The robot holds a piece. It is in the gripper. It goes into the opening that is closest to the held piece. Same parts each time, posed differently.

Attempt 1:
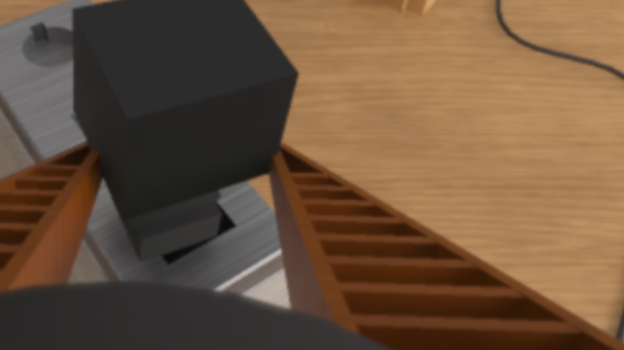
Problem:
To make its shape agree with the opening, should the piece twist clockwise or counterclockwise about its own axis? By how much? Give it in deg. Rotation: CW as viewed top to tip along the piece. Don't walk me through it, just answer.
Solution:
9 degrees counterclockwise
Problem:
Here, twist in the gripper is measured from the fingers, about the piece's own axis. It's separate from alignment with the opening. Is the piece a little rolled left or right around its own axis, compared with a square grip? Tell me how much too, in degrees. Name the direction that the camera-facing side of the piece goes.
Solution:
26 degrees right
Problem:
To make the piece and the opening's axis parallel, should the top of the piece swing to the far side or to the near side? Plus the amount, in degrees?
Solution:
0 degrees
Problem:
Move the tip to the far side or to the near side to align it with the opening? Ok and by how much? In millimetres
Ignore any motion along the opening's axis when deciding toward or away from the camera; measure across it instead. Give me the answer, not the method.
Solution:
3 mm to the far side
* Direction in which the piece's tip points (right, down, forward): [-0.10, 0.75, 0.66]

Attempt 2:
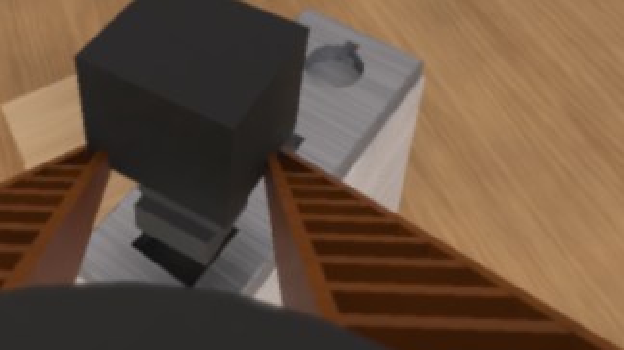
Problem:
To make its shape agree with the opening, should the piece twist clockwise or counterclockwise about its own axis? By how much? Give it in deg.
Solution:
7 degrees clockwise
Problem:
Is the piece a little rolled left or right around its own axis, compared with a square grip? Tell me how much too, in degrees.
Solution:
29 degrees left
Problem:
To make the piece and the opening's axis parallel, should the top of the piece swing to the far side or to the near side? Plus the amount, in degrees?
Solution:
2 degrees to the near side
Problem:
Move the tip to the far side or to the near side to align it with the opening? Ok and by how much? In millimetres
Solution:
2 mm to the far side
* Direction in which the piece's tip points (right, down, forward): [-0.02, 0.74, 0.67]

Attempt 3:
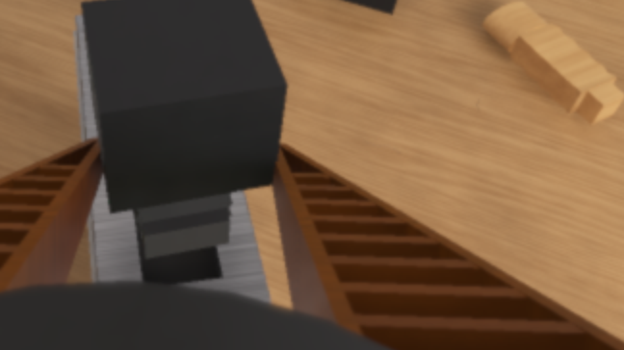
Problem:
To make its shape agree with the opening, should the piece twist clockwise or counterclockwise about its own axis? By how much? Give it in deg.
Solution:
3 degrees clockwise
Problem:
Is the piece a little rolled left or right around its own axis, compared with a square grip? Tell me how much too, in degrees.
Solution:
14 degrees right
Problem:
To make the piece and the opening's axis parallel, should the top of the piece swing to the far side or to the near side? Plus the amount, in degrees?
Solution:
2 degrees to the near side
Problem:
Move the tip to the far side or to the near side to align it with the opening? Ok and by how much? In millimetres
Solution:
0 mm
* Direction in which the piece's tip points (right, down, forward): [-0.02, 0.74, 0.67]

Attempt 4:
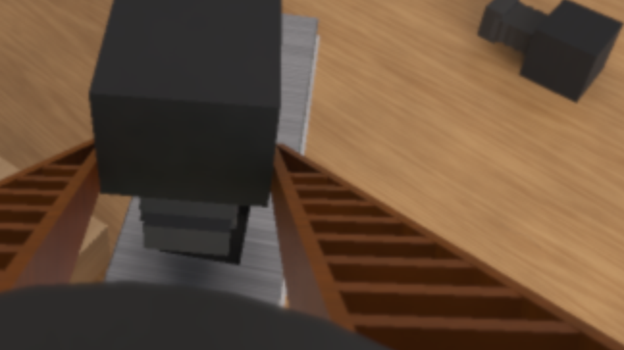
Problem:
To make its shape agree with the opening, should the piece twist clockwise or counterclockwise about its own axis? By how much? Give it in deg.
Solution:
7 degrees clockwise
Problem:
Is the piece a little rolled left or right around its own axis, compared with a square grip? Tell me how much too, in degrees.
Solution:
3 degrees left
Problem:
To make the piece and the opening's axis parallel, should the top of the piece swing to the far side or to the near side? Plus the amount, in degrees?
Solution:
2 degrees to the far side
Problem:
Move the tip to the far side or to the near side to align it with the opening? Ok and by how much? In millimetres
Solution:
4 mm to the far side
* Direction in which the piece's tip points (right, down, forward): [-0.02, 0.74, 0.67]
